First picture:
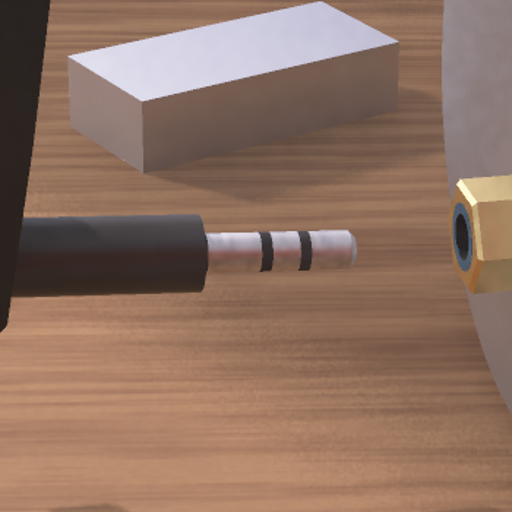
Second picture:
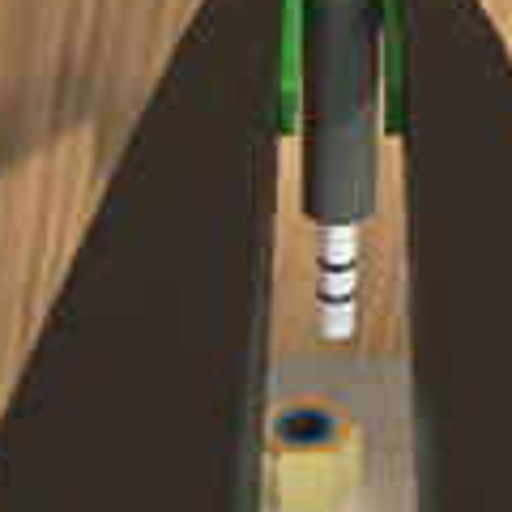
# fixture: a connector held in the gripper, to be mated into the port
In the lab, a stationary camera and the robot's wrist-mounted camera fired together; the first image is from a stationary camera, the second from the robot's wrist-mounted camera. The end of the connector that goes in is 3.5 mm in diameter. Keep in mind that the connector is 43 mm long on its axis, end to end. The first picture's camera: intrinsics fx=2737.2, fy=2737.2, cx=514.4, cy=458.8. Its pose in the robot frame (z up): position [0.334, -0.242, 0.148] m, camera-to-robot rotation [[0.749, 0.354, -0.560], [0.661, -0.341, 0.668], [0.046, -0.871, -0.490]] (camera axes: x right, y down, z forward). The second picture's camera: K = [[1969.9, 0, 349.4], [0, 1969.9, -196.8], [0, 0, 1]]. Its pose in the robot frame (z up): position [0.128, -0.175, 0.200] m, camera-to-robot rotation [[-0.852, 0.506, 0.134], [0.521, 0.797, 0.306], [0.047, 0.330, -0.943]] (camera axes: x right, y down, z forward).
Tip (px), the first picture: (353,249)
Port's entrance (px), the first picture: (462,237)
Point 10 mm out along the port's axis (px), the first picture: (354,246)
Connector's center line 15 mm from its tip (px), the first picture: (187,253)
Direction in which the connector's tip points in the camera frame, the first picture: [0.95, -0.05, 0.29]
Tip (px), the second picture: (335,330)
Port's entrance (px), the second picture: (305,426)
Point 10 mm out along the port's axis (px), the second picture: (304,335)
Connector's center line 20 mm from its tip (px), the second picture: (339,147)
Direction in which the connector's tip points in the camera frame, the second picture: [-0.02, 0.92, 0.39]
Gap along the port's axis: 9.3 mm
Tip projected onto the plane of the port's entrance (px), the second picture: (335,414)
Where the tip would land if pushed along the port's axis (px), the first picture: (452,240)

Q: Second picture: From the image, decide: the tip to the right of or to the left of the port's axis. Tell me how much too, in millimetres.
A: 2.9 mm right

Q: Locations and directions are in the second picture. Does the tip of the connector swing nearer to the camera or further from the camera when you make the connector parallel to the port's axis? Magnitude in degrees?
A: 3° nearer

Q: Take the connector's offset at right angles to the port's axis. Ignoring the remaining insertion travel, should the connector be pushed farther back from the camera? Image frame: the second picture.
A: No.

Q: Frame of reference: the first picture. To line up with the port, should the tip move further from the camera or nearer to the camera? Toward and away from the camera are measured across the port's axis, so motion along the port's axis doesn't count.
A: Nearer

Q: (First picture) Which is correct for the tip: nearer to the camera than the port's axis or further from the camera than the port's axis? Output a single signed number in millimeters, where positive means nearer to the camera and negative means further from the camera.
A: -3.4
